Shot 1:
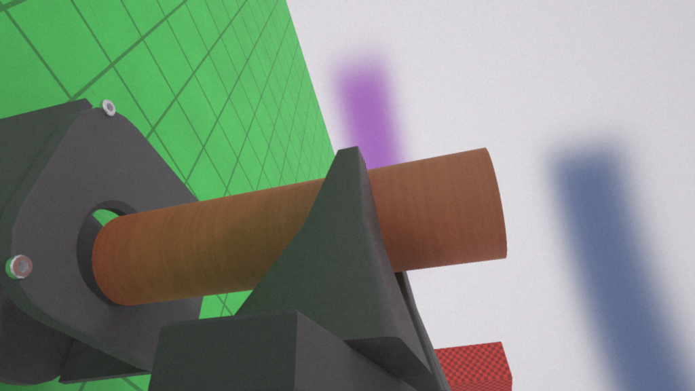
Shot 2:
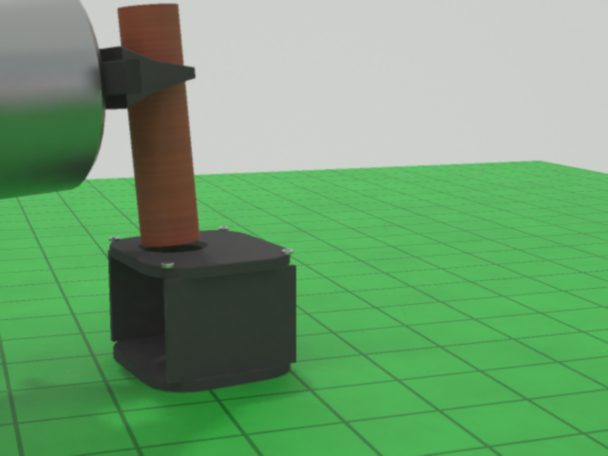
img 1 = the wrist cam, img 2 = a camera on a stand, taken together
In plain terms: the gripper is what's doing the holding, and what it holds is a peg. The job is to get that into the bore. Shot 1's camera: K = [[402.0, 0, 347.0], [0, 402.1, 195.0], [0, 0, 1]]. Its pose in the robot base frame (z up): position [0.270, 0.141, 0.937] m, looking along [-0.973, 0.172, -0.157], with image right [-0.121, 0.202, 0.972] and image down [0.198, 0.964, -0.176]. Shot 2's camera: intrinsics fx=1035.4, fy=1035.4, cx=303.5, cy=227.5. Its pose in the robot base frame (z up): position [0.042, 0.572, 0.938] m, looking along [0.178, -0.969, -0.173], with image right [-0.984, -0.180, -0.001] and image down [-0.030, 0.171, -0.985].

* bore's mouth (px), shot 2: [173, 245]
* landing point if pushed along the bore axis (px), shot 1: [122, 260]
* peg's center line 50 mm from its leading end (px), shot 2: [158, 120]
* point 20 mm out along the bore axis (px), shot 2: [172, 198]
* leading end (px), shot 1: [130, 259]
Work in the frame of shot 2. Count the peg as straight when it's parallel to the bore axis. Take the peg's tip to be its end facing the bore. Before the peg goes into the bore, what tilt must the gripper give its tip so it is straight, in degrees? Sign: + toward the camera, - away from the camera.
-2°
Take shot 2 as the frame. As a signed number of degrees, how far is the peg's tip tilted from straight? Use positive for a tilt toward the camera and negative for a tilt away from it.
+2°
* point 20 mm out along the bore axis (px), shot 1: [186, 240]
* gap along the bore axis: 2.5 mm
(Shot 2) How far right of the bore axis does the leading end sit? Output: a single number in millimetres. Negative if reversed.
-1.0
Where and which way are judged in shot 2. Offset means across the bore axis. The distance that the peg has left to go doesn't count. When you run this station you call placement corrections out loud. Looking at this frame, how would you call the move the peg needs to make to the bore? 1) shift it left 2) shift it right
2
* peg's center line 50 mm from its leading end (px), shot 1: [299, 233]
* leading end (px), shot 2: [170, 241]
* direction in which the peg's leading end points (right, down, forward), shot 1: [-0.96, 0.17, 0.23]
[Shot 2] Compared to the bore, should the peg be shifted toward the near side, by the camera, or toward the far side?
Toward the far side, 2.3 mm.
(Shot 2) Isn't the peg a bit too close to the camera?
Yes
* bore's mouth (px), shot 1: [120, 252]
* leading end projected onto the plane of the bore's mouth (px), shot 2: [170, 246]
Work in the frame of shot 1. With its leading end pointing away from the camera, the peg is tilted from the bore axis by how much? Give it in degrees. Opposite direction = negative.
4
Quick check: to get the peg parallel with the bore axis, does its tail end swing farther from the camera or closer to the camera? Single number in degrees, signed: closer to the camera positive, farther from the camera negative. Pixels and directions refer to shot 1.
-4
